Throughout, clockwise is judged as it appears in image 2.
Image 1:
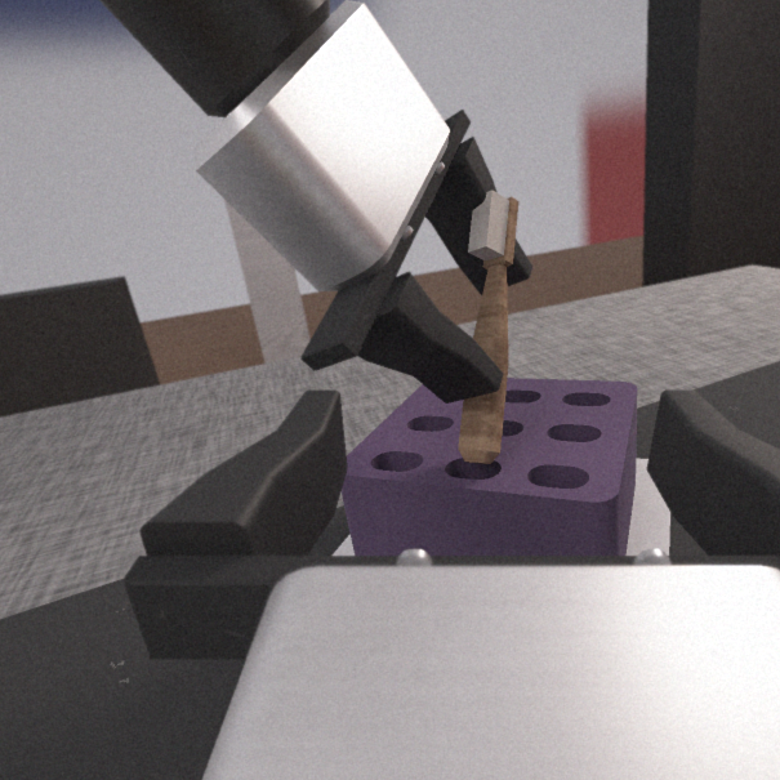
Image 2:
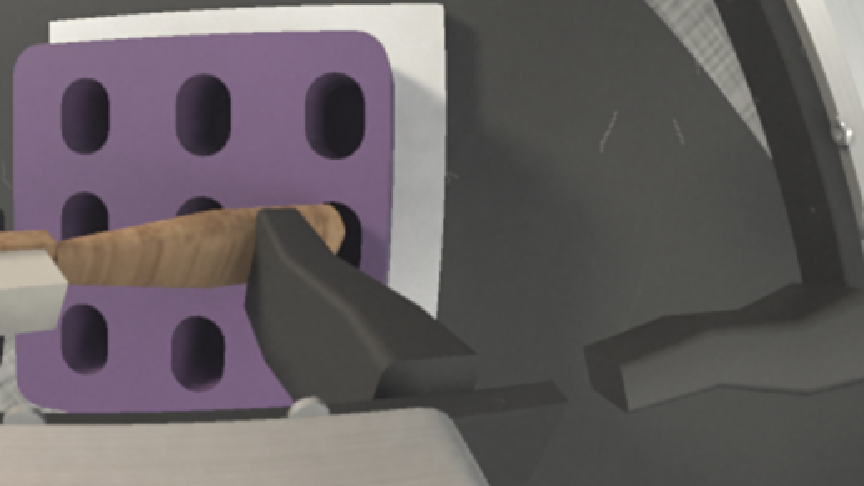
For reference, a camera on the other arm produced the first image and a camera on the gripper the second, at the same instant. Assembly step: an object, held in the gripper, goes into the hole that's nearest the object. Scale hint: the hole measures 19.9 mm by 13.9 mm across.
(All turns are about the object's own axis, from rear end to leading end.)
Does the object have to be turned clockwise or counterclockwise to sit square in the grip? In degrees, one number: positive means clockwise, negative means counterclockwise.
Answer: -27
